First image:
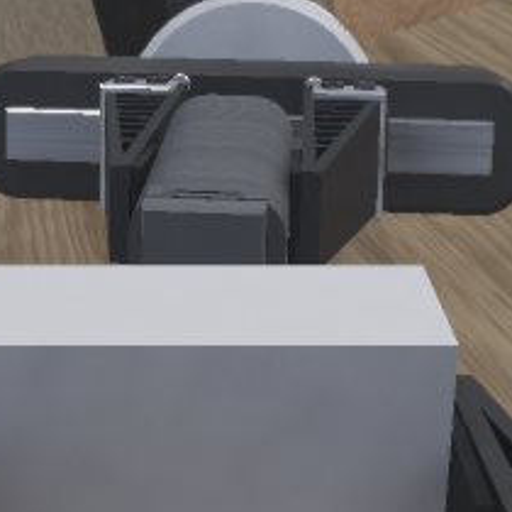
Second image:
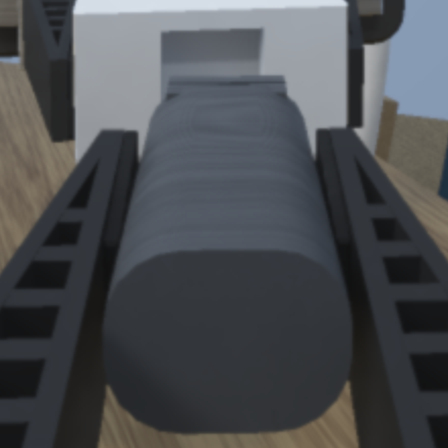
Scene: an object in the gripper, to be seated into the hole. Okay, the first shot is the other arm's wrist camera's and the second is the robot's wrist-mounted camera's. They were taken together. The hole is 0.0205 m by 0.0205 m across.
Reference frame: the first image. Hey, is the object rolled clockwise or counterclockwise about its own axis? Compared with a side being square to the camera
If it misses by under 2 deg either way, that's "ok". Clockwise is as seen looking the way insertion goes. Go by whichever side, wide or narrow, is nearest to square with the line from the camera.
clockwise
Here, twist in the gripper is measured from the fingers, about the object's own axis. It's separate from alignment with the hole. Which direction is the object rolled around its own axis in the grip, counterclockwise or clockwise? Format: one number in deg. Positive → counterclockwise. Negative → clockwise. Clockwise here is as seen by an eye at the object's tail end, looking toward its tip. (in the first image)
0
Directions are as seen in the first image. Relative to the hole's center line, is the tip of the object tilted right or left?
left
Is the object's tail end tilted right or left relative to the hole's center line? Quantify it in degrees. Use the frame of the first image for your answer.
right, 6 deg
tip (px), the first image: [202, 267]
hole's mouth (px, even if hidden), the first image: [202, 368]
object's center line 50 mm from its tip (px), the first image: [227, 156]
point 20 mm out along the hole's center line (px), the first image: [202, 295]
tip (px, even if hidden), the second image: [227, 129]
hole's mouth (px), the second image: [212, 80]
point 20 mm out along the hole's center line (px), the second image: [222, 115]
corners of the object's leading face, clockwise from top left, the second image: [172, 77], [280, 76], [280, 180], [173, 181]
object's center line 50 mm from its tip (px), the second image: [227, 293]
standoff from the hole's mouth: 28 mm
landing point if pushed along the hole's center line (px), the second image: [212, 77]
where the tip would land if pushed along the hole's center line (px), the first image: [202, 364]
